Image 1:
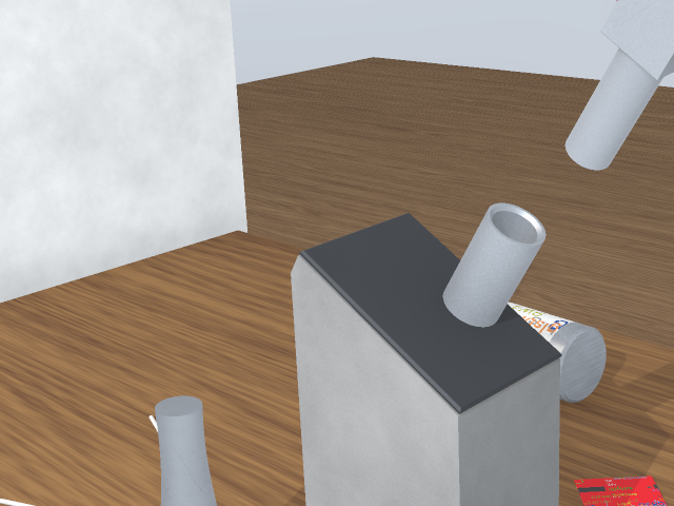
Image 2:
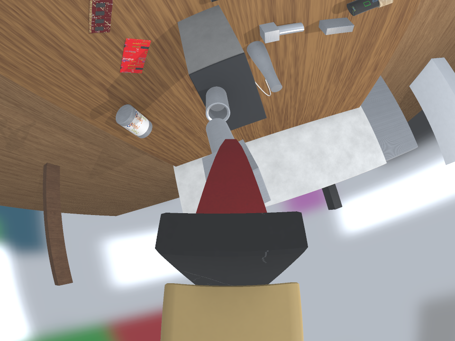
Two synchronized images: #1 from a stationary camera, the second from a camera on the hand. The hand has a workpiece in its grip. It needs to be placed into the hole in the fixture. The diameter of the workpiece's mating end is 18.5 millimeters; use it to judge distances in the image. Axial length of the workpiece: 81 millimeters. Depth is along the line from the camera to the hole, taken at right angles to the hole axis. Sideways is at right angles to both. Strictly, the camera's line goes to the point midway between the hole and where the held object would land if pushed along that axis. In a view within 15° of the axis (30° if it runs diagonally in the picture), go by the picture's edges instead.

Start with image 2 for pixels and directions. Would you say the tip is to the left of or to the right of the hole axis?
Left
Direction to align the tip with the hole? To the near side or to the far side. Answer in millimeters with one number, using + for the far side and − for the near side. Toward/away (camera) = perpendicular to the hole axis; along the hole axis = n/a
11.6
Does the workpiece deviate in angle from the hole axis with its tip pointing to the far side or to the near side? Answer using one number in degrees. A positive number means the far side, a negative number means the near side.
7
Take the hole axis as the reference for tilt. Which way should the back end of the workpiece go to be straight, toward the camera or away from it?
Away from the camera, by 7°.
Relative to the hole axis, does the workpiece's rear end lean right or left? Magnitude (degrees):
Right, 7°
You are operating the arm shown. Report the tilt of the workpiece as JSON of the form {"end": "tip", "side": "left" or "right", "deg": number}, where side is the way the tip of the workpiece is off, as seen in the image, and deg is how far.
{"end": "tip", "side": "left", "deg": 7}
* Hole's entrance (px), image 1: (516, 224)
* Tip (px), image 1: (588, 152)
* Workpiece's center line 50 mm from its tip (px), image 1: (648, 50)
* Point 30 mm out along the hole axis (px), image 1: (548, 166)
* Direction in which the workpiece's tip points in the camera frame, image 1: [-0.26, 0.64, 0.73]
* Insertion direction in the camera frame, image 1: [-0.32, 0.73, 0.60]
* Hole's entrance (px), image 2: (218, 113)
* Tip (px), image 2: (216, 128)
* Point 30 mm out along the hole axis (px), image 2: (219, 128)
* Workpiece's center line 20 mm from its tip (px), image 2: (221, 139)
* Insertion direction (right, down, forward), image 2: [-0.08, -0.70, 0.71]
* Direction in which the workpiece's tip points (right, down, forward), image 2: [-0.20, -0.60, 0.77]
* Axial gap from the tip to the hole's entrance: 46.7 mm
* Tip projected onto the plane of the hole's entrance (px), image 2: (215, 103)
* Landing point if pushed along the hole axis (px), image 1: (535, 243)
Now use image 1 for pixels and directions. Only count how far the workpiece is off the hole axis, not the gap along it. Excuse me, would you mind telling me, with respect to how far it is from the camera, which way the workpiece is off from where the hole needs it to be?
Too near the camera
